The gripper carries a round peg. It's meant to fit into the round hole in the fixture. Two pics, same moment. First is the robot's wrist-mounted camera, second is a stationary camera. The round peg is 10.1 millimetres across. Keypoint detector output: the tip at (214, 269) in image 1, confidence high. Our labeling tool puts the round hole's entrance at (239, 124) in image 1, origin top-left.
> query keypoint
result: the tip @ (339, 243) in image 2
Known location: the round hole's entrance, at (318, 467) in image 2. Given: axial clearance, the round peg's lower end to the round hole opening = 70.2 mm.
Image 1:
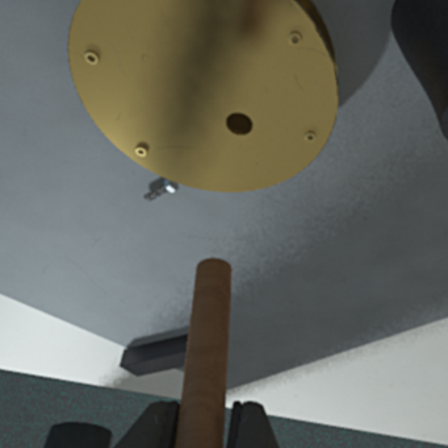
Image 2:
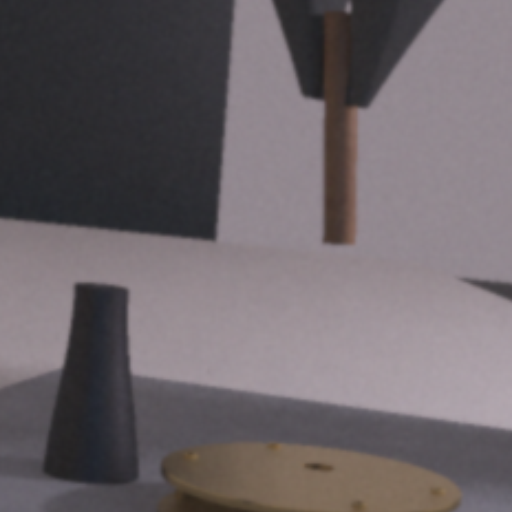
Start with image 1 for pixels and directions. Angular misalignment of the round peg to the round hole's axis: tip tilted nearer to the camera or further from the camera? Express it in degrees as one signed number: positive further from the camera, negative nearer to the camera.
3.8
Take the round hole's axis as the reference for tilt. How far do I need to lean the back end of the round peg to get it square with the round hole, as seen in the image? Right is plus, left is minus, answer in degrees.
-3.4°
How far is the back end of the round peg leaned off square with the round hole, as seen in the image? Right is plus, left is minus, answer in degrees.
3.4°
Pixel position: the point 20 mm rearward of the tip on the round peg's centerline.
(209, 328)
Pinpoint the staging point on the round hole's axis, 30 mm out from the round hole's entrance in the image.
(230, 177)
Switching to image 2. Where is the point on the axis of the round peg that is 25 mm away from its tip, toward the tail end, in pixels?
(340, 159)
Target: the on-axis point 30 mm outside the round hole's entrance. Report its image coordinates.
(328, 373)
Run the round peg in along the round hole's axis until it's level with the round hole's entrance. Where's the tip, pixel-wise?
(317, 467)
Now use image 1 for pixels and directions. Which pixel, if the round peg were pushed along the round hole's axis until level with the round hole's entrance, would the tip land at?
(238, 122)
